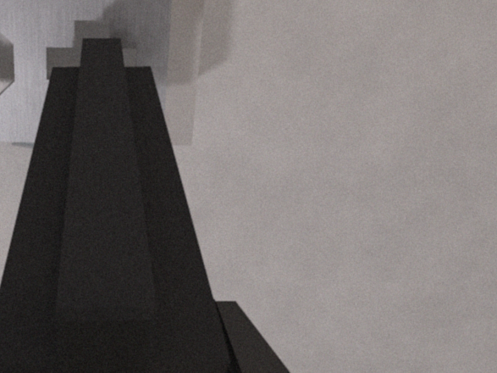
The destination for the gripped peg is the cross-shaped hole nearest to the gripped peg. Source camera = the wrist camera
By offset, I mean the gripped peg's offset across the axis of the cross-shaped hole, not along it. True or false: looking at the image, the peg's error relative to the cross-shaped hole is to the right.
True

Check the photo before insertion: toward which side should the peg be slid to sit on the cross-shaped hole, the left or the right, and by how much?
The left, 5.0 mm

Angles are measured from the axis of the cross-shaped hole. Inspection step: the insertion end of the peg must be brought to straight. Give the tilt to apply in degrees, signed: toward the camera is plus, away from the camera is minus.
-5°

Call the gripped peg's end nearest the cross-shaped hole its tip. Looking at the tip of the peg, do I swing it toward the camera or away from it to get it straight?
Away

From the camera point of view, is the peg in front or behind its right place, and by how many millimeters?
Behind, 2.7 mm
